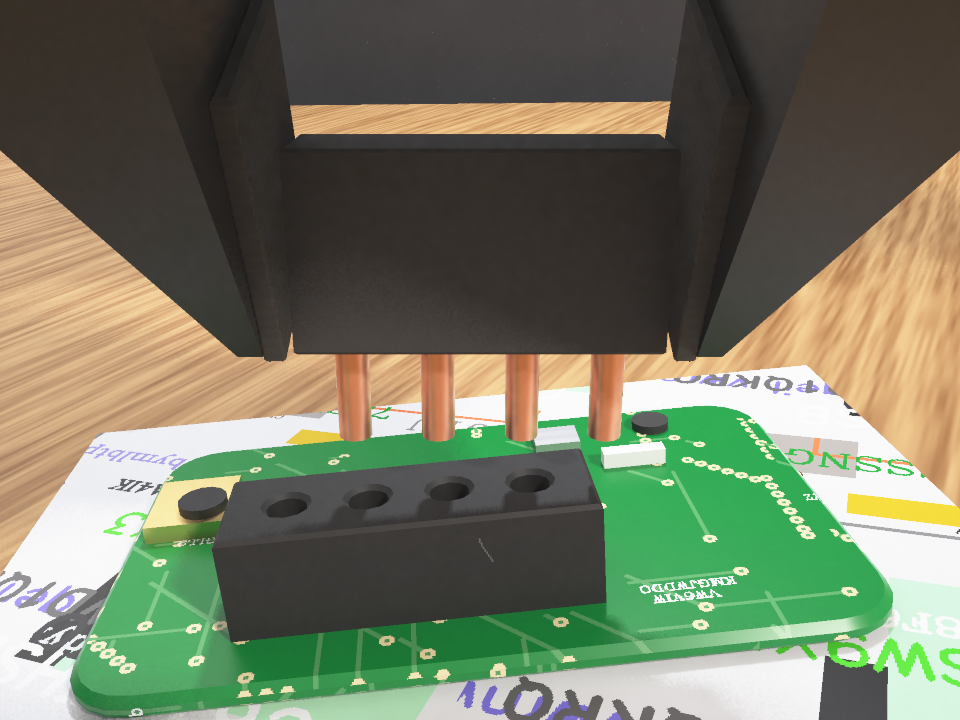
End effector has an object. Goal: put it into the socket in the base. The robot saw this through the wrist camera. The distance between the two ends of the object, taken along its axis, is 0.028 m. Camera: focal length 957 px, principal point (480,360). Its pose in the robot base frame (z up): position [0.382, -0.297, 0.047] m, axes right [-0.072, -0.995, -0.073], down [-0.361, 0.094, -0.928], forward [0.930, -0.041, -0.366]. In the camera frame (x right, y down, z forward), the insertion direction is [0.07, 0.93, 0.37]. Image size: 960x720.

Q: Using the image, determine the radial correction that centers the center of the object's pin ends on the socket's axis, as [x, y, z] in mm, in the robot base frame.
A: [-0.3, 7.5, 0.0]
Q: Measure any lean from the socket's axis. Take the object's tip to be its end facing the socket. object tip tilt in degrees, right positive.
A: -4
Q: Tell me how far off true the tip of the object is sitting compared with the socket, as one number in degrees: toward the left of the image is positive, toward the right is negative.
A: 4°
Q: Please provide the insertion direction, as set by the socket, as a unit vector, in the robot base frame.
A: [0.00, 0.00, -1.00]
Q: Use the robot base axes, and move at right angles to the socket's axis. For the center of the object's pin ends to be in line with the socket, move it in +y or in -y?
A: +y
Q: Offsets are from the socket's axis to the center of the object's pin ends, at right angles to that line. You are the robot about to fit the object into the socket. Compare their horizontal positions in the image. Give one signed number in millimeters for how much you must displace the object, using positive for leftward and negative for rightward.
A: +7.5 mm
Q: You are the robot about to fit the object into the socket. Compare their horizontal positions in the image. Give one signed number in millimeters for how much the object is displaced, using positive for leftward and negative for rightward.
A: -7.5 mm
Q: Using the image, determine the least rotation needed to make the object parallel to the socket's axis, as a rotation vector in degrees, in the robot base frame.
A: [-4, 0, 0]
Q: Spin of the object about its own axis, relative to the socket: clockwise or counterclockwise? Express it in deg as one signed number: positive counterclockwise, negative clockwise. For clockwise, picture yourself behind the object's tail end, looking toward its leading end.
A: -4
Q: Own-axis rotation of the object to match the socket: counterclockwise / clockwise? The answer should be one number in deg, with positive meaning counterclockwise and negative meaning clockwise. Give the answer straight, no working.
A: 4
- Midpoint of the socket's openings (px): (408,492)
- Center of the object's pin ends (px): (479,434)
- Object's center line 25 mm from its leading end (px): (479,175)
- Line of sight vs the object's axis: 64°
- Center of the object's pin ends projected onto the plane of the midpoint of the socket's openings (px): (483,483)
